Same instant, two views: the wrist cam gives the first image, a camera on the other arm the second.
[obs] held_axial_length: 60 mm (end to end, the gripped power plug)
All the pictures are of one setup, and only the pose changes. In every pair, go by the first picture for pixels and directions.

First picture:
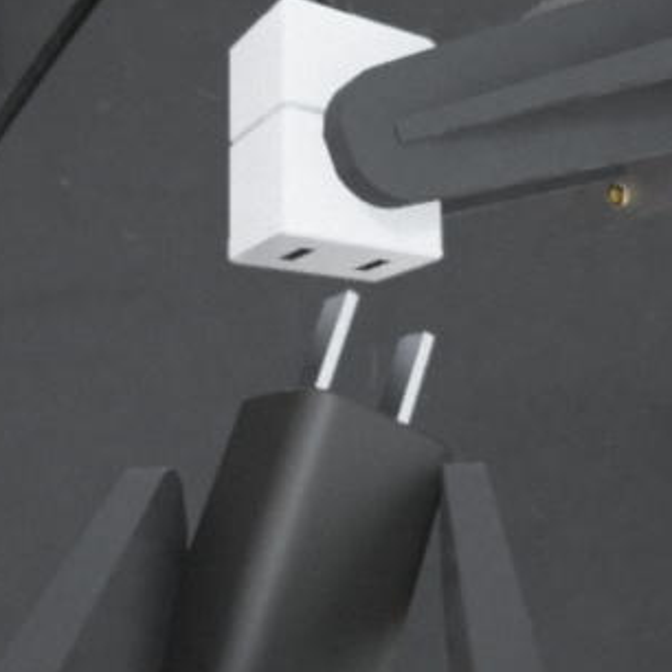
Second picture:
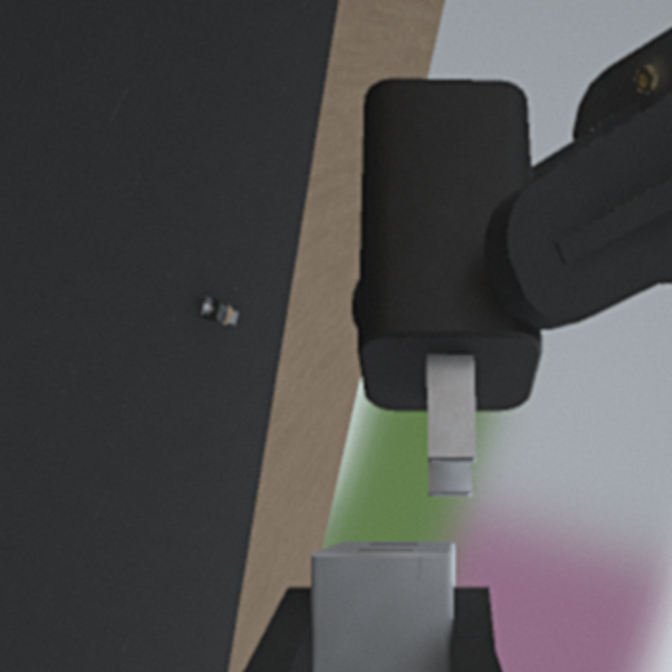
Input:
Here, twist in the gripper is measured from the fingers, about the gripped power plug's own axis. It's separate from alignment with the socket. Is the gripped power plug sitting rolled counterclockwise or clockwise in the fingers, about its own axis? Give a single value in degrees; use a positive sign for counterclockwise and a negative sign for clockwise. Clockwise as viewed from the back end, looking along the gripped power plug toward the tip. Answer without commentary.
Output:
-34
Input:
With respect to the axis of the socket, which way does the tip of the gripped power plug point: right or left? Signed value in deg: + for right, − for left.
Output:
+18
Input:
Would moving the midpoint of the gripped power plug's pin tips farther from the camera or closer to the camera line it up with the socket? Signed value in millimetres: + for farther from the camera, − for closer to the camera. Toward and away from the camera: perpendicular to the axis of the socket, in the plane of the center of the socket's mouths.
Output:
+6.3
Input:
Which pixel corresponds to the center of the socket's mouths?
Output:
(335, 260)

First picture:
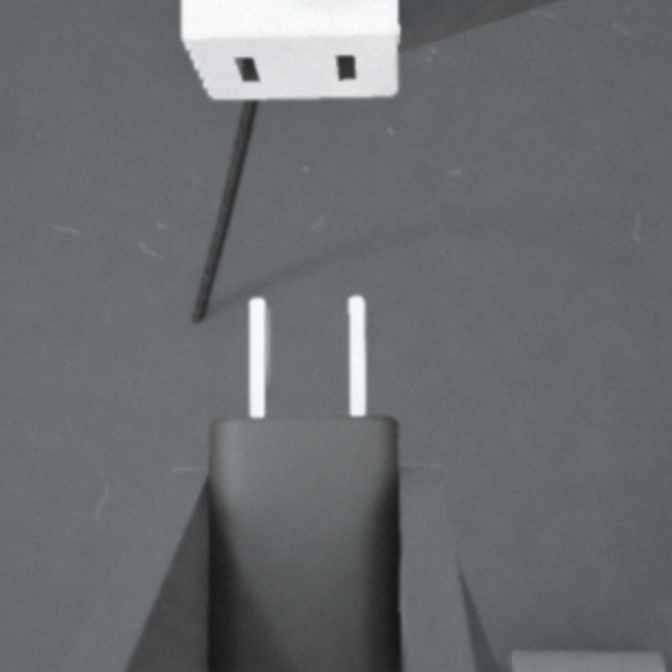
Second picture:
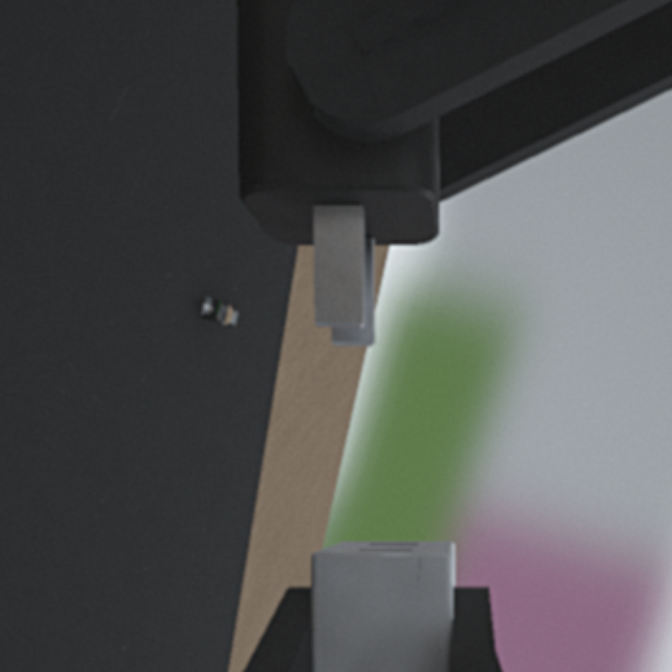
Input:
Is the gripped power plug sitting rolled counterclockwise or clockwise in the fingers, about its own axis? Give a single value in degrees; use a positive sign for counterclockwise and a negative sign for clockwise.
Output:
0
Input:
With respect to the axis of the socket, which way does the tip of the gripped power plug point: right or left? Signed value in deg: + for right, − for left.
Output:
0
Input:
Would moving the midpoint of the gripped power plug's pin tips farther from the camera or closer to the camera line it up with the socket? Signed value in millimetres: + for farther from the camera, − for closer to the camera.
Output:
-5.7
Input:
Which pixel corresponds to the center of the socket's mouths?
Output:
(297, 69)

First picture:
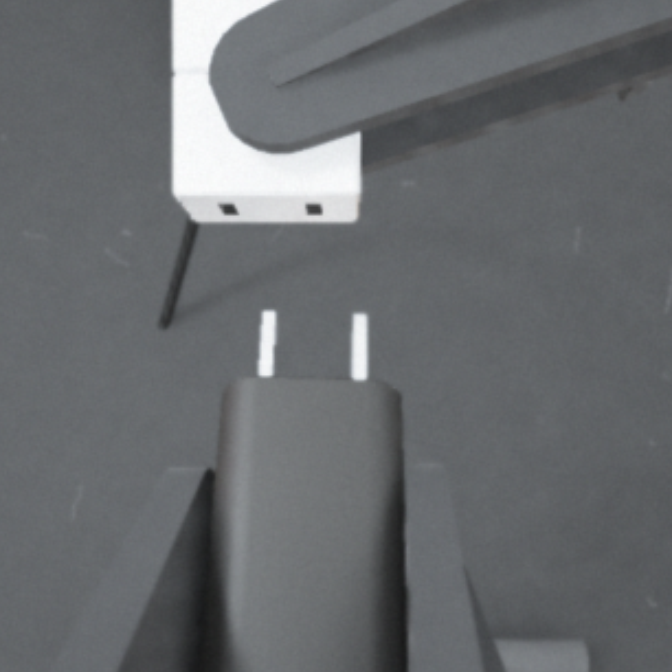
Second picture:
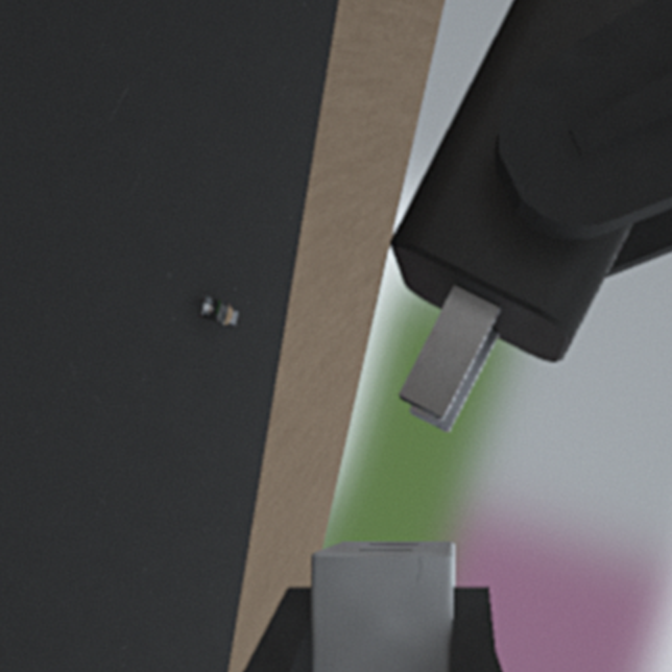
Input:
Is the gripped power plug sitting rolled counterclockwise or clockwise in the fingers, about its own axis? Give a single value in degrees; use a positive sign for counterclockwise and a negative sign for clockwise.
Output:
-6
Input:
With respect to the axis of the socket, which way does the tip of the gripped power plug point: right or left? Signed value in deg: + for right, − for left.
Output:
+2
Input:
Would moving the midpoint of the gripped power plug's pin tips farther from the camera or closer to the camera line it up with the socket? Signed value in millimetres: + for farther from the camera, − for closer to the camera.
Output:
+5.5
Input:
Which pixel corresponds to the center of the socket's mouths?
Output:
(271, 209)
